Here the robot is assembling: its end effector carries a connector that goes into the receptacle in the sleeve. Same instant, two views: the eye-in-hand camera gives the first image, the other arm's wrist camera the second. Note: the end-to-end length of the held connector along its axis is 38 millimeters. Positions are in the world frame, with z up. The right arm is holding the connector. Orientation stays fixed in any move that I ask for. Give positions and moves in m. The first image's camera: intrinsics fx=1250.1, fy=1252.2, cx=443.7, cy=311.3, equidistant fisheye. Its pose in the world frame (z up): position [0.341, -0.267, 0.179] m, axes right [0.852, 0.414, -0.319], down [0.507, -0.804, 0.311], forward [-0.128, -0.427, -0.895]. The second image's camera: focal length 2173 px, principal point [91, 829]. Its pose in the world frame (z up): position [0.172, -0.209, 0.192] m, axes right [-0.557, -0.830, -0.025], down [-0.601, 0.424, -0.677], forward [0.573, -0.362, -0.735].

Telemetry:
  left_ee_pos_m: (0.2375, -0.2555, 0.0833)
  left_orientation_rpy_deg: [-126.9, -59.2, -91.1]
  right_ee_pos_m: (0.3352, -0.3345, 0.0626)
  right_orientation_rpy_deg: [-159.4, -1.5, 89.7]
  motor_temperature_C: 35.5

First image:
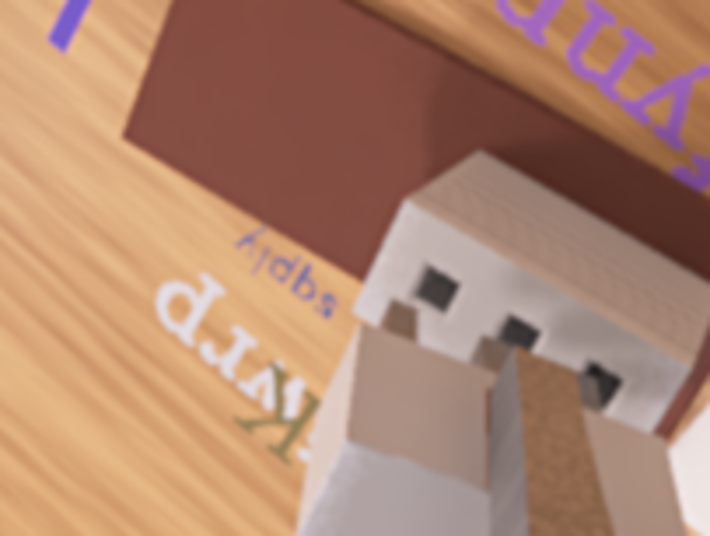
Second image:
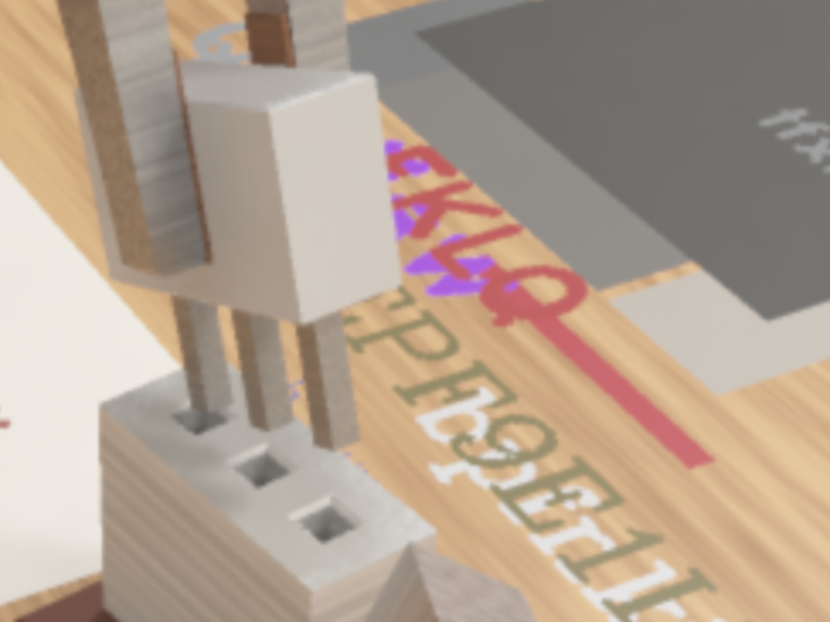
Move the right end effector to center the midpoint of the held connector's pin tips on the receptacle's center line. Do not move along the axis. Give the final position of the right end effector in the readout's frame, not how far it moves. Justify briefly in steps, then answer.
Now at (0.3352, -0.3345, 0.0626)
Move by (0.0017, 0.0000, 0.0000)
x: 0.3352 + 0.0017 = 0.3369
y: -0.3345 + 0.0000 = -0.3345
z: 0.0626 + 0.0000 = 0.0626
Answer: (0.3369, -0.3345, 0.0626)
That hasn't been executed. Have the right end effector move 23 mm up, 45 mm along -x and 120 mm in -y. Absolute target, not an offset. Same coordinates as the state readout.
(0.2902, -0.4545, 0.0856)
